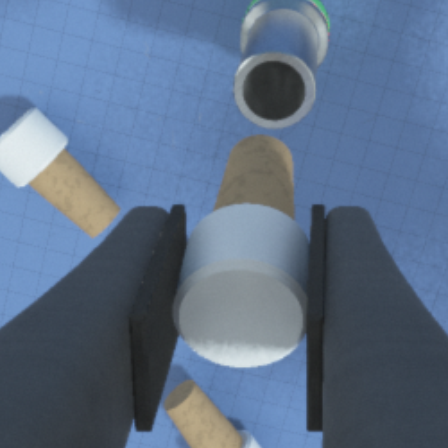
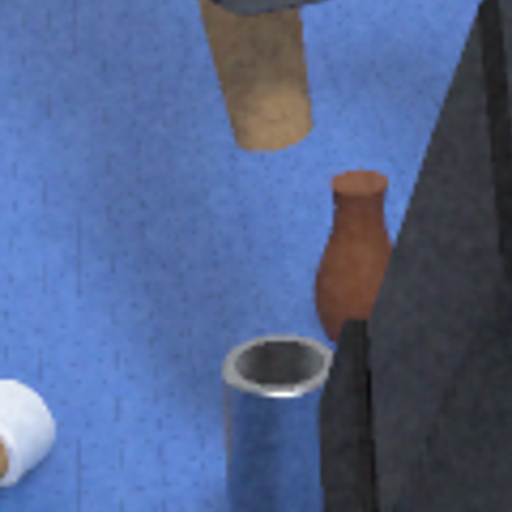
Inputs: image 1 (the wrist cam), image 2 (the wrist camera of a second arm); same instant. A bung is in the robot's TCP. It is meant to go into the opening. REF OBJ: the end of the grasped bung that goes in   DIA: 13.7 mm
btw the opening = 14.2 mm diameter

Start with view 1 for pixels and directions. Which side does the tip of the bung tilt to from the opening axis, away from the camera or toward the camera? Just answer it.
Toward

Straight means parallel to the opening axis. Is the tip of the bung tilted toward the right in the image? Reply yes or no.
no

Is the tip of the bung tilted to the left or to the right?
The tip is tilted to the left.

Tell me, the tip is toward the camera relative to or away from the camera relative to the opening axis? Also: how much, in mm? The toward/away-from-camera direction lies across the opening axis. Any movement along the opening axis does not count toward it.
0.0 mm

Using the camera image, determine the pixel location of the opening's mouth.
(274, 90)

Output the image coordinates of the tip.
(260, 162)

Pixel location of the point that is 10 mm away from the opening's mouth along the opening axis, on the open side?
(270, 106)

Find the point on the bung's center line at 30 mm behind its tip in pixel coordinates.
(246, 274)

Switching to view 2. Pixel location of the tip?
(273, 132)

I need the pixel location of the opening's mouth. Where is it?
(279, 363)

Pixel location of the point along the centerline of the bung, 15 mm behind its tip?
(255, 36)

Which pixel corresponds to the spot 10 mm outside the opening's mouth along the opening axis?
(278, 307)

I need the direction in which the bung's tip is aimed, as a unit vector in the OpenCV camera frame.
[0.24, 0.74, 0.62]

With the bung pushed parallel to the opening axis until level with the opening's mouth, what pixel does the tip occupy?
(279, 363)

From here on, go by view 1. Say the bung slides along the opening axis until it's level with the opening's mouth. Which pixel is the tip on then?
(274, 91)

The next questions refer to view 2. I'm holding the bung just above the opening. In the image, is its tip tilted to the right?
Yes

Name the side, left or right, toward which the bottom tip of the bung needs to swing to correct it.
left
